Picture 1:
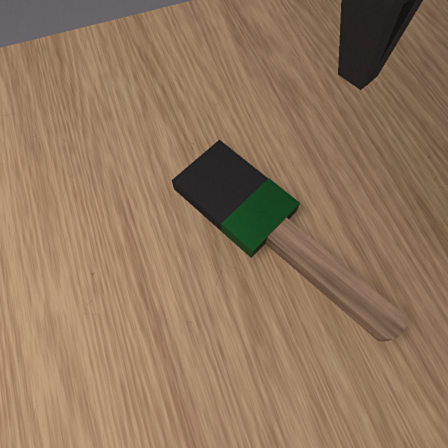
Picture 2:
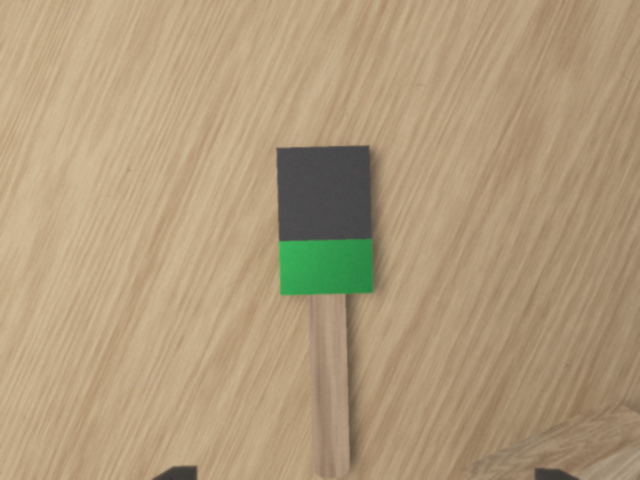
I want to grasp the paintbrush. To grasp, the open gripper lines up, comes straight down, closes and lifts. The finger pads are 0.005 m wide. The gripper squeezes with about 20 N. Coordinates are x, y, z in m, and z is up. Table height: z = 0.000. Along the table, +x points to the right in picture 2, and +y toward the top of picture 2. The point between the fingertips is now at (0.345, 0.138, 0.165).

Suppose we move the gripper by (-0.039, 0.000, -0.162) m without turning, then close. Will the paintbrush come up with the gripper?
No

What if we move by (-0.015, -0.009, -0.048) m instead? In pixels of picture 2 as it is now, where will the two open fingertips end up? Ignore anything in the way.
(183, 433) and (418, 434)

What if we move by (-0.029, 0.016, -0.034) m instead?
(114, 361) and (373, 363)
